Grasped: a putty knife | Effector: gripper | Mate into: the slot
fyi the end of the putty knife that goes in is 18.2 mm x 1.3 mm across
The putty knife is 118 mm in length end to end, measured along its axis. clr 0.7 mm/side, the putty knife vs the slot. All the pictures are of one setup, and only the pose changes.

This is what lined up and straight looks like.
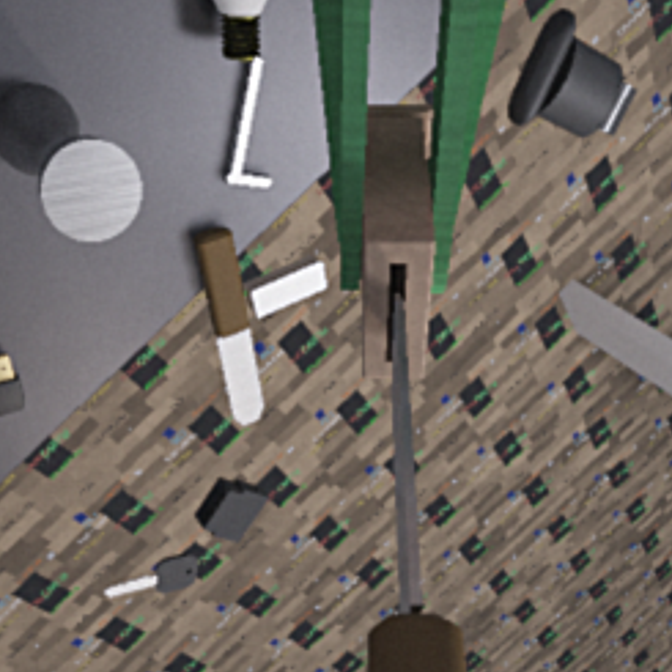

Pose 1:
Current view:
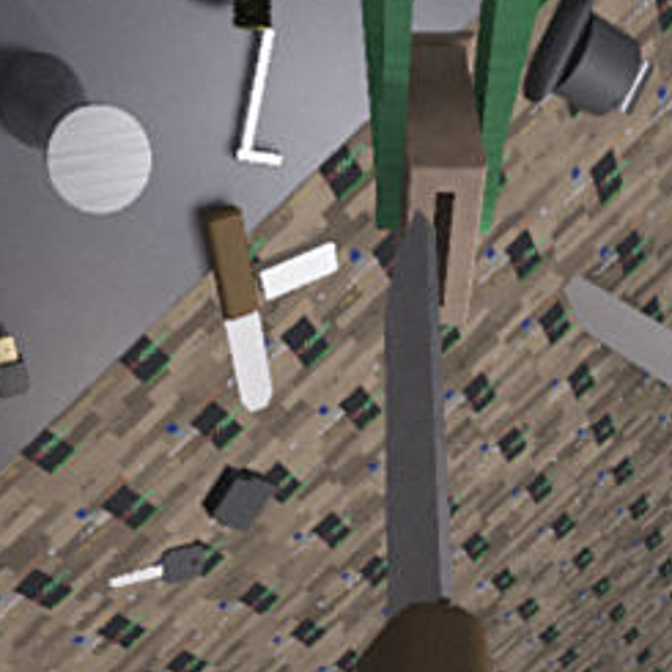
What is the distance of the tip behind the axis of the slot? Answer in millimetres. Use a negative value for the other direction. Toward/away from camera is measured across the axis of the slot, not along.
-4

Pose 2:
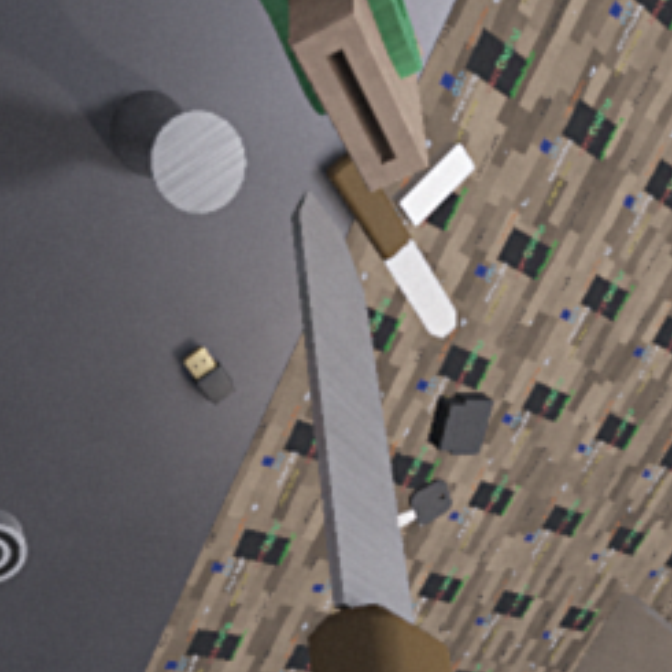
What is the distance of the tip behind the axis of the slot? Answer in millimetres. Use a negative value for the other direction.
2

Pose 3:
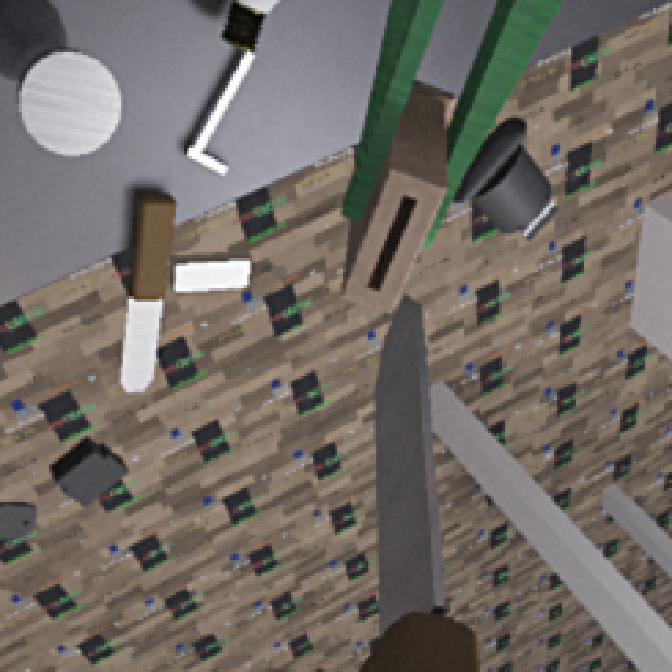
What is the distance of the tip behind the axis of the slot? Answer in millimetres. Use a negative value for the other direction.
-2

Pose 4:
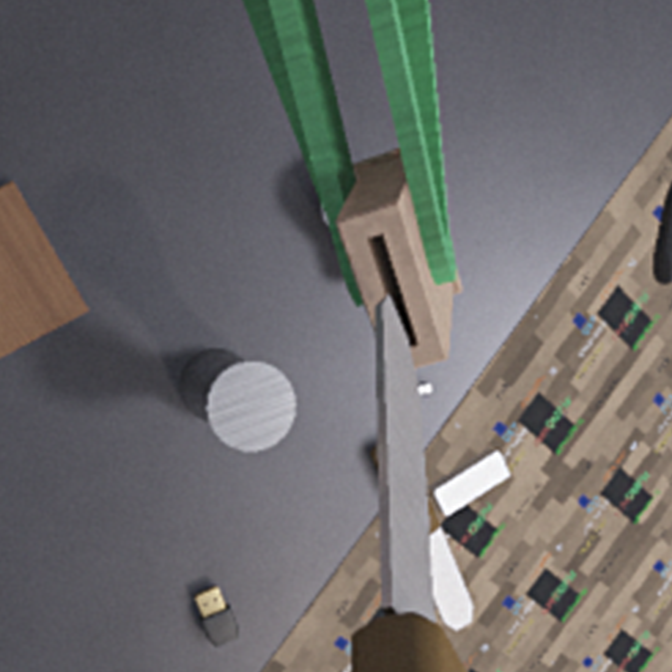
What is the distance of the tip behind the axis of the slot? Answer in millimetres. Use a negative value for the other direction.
2
